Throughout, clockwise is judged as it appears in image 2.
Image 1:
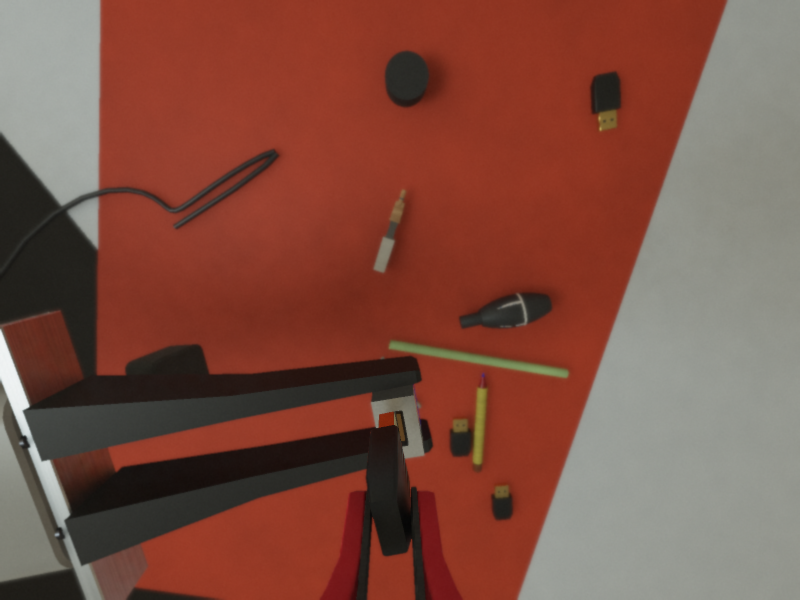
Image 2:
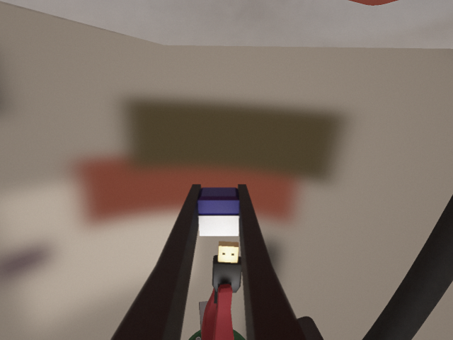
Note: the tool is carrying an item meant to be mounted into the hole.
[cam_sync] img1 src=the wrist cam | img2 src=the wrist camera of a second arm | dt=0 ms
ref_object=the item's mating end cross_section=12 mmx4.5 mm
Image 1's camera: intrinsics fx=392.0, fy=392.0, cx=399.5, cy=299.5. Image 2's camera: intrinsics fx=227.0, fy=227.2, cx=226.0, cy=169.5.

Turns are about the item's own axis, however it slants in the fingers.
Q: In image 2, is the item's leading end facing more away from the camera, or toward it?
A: toward
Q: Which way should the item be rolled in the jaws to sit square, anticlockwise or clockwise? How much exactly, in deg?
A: anticlockwise, 12°
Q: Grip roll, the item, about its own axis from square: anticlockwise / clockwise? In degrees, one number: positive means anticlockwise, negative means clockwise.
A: -12
